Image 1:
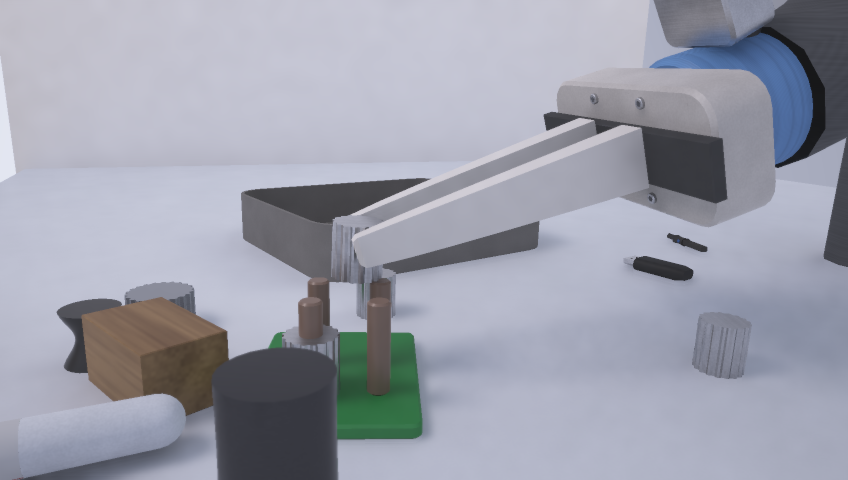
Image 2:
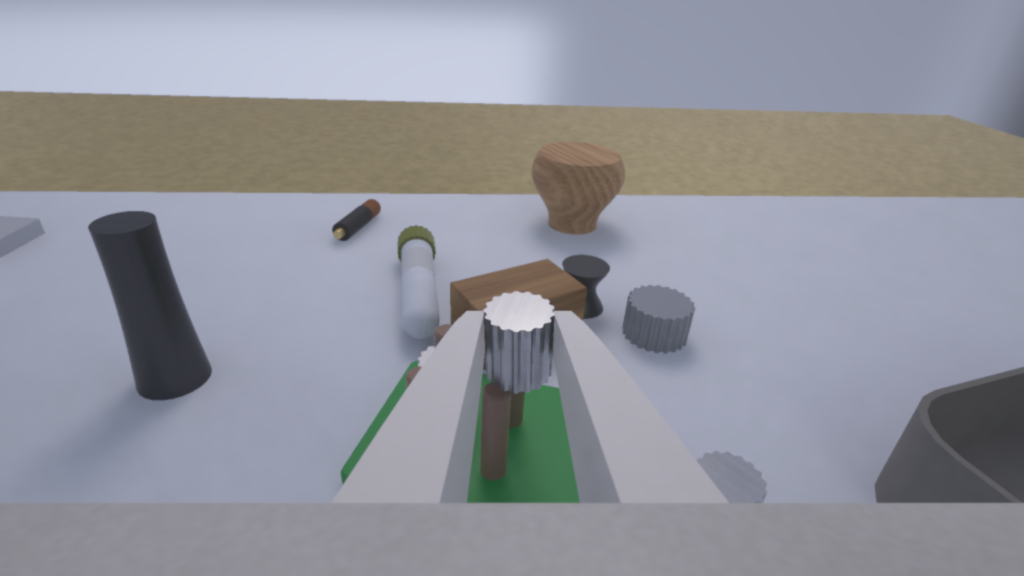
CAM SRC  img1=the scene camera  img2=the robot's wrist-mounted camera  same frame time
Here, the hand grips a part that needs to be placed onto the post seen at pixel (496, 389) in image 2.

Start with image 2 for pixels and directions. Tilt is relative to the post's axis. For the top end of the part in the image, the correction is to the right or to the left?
right
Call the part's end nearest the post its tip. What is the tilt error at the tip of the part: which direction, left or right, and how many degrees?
Right, 3°
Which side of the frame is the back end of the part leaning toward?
Left
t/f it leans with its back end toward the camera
true
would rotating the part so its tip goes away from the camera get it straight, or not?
no
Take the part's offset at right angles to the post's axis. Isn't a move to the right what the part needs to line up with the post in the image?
No
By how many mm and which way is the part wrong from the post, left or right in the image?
6.5 mm right
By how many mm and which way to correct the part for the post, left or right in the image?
6.5 mm left
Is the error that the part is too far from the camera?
Yes
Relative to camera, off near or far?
Far
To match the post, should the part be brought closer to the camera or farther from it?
Closer
